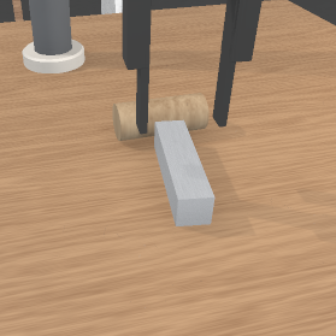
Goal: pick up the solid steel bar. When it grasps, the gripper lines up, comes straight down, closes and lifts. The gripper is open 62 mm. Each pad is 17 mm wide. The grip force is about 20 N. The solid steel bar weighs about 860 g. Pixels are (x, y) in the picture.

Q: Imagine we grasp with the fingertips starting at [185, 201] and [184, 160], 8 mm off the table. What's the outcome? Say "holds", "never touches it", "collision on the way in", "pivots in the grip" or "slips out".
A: collision on the way in
